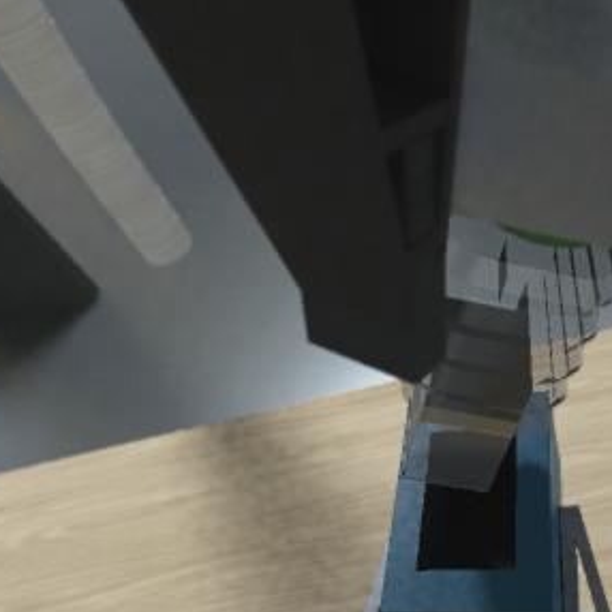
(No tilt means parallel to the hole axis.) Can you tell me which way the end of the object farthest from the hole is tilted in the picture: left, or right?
Right
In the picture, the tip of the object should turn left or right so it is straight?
right
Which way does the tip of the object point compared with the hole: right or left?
Left
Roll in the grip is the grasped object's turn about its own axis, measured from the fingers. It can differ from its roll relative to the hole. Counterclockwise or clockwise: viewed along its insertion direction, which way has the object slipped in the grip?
It has slipped counterclockwise in the grip.
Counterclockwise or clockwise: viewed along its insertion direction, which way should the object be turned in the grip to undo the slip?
It should be turned clockwise in the grip.
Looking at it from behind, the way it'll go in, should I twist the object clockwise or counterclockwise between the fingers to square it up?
clockwise
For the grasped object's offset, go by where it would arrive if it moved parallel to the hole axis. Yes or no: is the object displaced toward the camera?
No
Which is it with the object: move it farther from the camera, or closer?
Move it closer to the camera, 5.8 mm.
